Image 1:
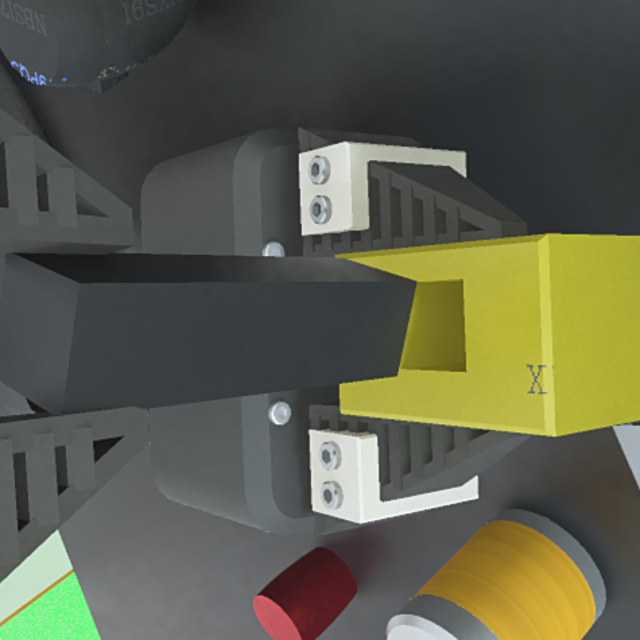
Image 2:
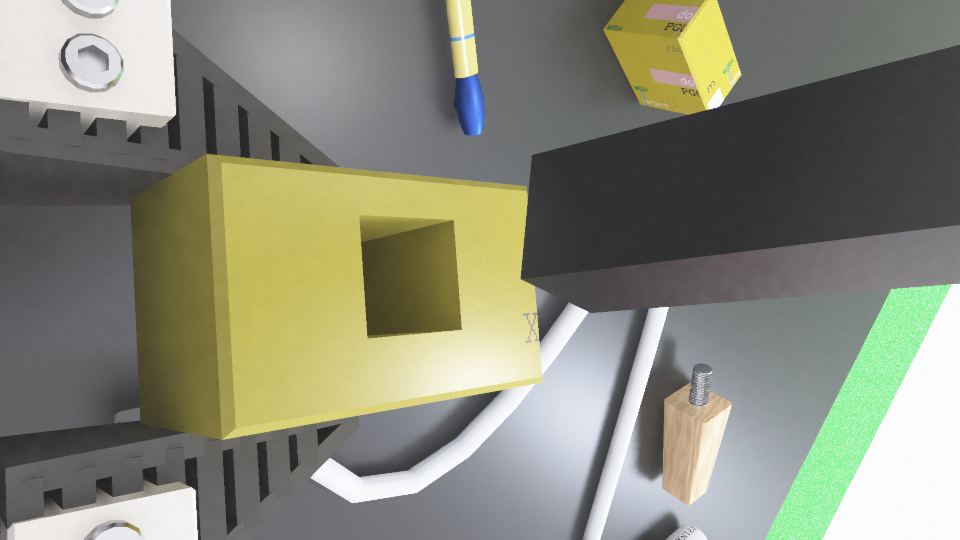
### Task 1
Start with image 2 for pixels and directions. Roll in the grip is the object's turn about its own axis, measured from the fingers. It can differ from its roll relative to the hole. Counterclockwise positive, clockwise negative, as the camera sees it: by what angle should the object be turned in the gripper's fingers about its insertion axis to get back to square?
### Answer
21°
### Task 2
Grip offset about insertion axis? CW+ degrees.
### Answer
+21°
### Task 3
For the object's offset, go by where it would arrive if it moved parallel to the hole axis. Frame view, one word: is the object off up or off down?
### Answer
up
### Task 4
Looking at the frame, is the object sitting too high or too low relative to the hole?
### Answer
Too high
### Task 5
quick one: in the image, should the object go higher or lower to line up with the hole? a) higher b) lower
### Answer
b
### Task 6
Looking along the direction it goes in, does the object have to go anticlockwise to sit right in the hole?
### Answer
Yes
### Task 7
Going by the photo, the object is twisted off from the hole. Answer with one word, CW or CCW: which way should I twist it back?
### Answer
CCW
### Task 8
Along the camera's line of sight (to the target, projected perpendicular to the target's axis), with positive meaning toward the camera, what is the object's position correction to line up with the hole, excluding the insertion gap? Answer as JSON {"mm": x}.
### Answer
{"mm": 7}
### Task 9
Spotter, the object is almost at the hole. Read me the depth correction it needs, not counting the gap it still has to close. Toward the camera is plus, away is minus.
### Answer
+7 mm
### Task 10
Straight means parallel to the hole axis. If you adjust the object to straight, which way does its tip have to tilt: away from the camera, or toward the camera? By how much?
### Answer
Away from the camera, 9 degrees
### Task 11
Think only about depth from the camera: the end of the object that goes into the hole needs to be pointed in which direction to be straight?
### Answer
Away from the camera
